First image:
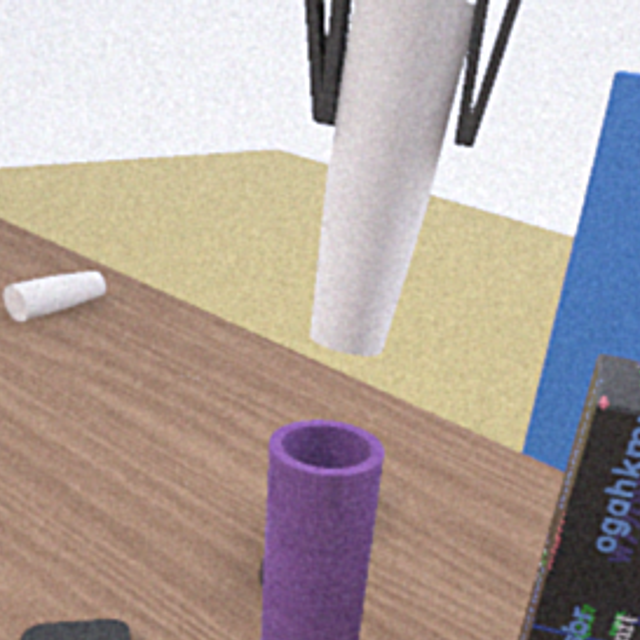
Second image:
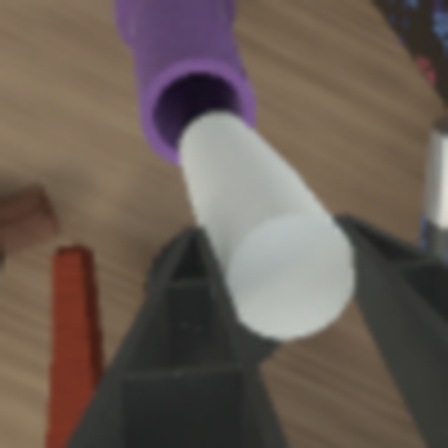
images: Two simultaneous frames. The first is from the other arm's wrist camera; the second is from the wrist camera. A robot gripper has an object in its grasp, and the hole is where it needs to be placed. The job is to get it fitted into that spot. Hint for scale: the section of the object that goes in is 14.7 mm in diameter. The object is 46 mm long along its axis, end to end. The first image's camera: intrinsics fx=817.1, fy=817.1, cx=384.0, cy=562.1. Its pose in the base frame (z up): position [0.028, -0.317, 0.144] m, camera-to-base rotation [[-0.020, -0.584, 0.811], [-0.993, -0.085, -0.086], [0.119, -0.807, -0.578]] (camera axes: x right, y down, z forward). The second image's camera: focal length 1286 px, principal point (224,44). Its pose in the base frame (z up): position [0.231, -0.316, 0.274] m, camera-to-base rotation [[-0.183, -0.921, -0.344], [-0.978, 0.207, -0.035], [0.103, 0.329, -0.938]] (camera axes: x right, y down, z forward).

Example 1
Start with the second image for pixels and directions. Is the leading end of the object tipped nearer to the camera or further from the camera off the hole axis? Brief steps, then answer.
If it were straight, the object would be seen about 25° from end-on
It's seen about 22° from end-on
Its back end leans 25 - 22 = 3° nearer to the camera, so its leading end points further from the camera
=> further
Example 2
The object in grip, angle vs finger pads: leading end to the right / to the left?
left
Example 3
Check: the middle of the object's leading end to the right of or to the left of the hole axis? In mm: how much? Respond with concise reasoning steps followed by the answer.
Leading end at (217,149), hole at (198,114)
Gap along the axis ≈ 17.6 mm
Pushed straight in, it lands at (206,105)
Its miss has a component of 9.8 px to the right
Scale that way ≈ 6.13 px/mm
Offset = 9.8 / 6.13 = 1.6 mm
=> 1.6 mm right
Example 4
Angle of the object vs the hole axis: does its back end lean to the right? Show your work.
Leading end at (217,149)
30 mm back along its center line: (261,225)
If it were straight, that would be at (240,244)
The difference has a component of 25.3 px to the right
At about 7.8 px/mm, that's 25.3 / 7.8 = 3.2 mm
Its back end leans asin(3.2 / 30) = 6° that way, so its leading end points to the left
=> yes
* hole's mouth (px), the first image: (327,446)
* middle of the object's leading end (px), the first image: (346,341)
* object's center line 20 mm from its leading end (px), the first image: (374,205)
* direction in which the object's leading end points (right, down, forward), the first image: [-0.22, 0.83, 0.52]
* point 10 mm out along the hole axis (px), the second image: (203,138)
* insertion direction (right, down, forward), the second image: [-0.10, -0.33, 0.94]
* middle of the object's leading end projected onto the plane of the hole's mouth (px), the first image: (336,443)
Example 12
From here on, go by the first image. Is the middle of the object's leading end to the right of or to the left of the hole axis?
right
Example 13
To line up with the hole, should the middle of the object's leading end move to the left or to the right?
left
